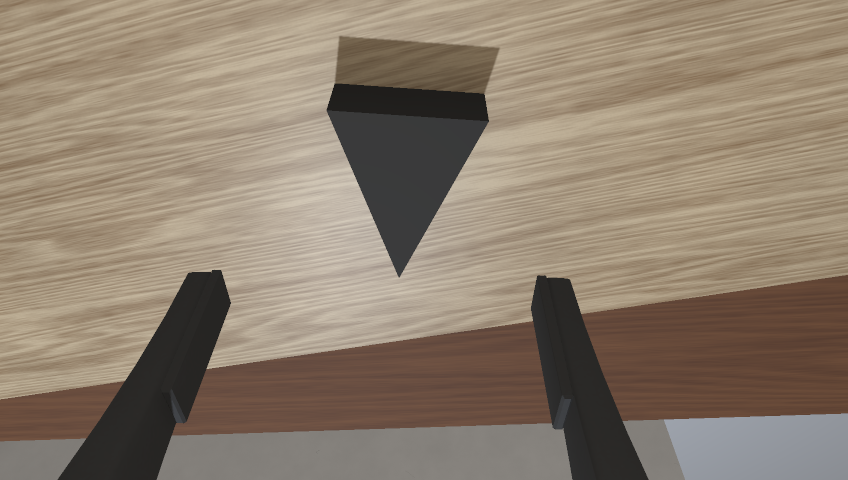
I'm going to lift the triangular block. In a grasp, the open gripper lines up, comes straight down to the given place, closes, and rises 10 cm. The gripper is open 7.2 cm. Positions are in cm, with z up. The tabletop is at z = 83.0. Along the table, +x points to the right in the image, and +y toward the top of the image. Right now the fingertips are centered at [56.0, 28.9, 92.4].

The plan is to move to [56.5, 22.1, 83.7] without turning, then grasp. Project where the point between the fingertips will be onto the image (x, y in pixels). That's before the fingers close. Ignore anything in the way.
[413, 258]

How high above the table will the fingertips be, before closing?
0.7 cm

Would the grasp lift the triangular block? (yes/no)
yes

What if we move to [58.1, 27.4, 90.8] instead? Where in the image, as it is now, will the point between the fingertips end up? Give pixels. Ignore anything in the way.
[462, 286]

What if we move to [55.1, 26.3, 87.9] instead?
[366, 247]

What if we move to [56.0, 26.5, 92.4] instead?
[384, 354]

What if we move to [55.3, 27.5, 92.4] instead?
[354, 328]

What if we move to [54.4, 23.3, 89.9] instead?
[346, 355]

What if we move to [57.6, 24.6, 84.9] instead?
[440, 230]

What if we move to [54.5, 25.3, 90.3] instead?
[340, 322]

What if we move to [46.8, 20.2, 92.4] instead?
[120, 472]
